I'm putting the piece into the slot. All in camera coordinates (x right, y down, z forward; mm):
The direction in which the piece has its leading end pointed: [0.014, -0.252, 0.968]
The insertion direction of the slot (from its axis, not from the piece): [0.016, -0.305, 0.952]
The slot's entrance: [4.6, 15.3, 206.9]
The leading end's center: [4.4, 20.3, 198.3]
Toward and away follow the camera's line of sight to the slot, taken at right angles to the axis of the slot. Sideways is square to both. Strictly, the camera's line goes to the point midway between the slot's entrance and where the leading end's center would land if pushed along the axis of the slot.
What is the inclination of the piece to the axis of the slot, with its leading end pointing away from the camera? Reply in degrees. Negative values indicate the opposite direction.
+3.2
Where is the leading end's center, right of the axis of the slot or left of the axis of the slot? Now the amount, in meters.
0.0001 m left
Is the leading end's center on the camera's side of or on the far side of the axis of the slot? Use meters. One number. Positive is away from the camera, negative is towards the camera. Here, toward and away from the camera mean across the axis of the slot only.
+0.0022
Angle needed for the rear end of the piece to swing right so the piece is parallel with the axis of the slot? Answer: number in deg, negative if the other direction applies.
-0.2
